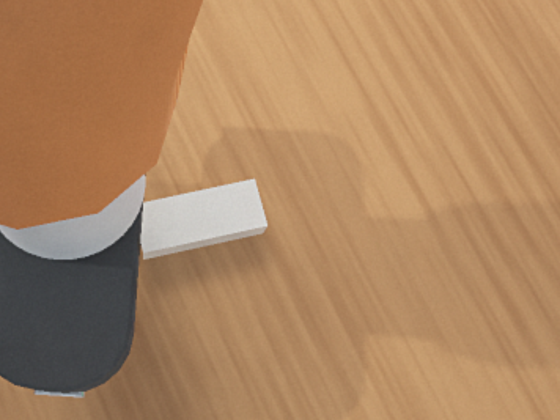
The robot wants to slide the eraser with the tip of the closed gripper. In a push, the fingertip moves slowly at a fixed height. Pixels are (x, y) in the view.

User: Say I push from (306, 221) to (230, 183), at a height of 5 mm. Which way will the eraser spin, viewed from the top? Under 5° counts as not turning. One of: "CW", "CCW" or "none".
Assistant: CCW
